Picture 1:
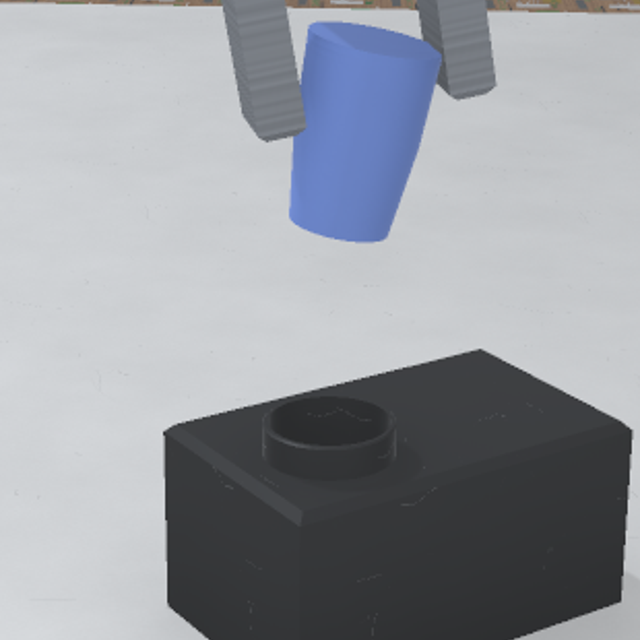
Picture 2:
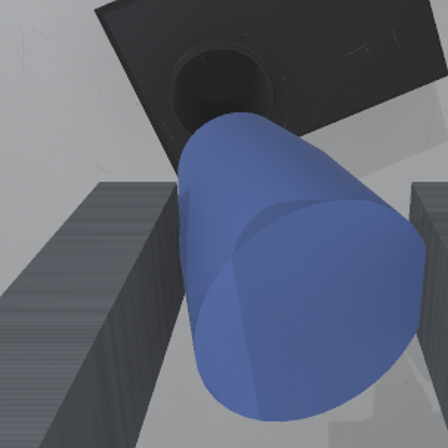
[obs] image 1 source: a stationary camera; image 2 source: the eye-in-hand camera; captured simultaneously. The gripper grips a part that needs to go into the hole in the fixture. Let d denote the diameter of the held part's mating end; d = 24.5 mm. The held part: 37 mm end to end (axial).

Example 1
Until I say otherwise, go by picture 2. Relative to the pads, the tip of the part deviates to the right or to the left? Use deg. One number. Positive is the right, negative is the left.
-20
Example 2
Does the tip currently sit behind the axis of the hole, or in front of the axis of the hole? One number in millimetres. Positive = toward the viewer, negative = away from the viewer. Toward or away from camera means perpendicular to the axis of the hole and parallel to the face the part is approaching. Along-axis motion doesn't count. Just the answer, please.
-0.6
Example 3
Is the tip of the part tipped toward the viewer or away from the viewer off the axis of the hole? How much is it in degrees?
Toward, 1 degree
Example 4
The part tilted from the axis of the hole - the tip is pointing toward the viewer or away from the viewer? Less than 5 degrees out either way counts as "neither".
neither
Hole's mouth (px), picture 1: (329, 420)
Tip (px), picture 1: (338, 225)
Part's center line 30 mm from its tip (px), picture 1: (368, 76)
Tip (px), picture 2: (236, 166)
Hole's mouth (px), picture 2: (222, 97)
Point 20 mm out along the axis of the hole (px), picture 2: (224, 123)
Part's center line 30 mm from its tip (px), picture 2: (298, 272)
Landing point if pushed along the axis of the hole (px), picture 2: (227, 98)
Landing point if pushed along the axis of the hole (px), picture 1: (336, 420)
